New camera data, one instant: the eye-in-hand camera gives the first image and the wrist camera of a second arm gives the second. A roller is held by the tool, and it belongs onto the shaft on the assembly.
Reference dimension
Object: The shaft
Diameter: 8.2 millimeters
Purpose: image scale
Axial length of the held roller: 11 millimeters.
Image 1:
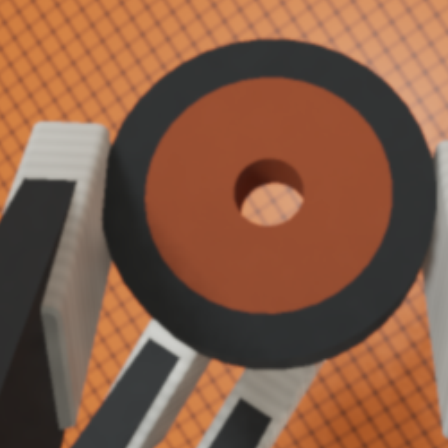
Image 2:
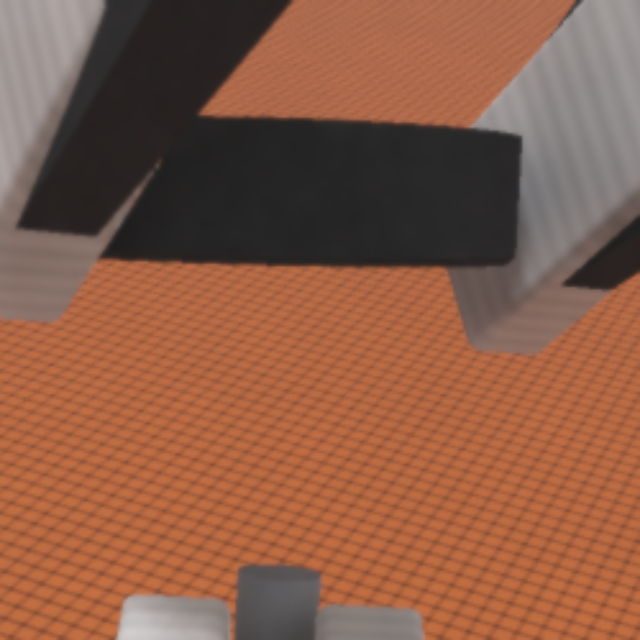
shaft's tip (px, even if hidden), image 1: (270, 284)
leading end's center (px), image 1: (274, 214)
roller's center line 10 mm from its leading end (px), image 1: (269, 193)
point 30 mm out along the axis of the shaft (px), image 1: (273, 240)
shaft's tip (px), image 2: (279, 572)
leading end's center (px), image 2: (280, 258)
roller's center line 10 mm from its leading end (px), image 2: (280, 143)
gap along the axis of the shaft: 29 mm
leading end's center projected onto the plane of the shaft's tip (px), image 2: (259, 564)
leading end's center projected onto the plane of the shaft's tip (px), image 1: (271, 261)
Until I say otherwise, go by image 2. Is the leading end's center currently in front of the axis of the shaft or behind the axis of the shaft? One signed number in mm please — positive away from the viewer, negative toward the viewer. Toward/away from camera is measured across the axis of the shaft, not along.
3
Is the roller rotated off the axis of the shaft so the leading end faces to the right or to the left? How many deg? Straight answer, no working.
4 degrees right
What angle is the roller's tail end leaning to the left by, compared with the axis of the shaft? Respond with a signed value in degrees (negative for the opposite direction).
4
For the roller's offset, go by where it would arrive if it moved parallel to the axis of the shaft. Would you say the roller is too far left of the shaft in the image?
Yes
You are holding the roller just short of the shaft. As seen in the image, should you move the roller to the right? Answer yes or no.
Yes
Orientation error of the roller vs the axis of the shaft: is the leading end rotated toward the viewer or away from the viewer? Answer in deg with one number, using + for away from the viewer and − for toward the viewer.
2
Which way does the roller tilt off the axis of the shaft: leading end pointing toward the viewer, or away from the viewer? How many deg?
2 degrees away
